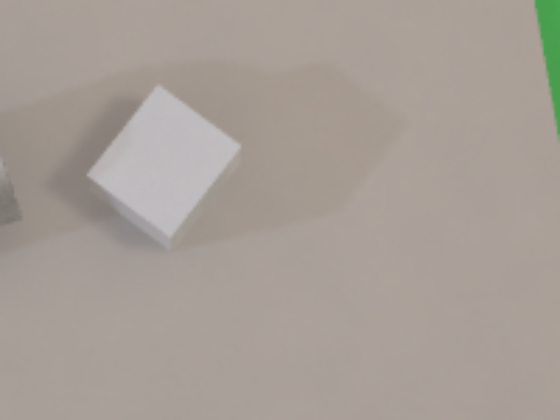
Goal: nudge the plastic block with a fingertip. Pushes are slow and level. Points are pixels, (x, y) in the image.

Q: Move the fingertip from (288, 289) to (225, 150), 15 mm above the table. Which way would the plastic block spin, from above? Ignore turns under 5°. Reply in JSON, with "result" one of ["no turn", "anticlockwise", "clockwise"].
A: {"result": "anticlockwise"}

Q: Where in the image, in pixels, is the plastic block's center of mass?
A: (165, 168)

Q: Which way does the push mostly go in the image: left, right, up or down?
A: up
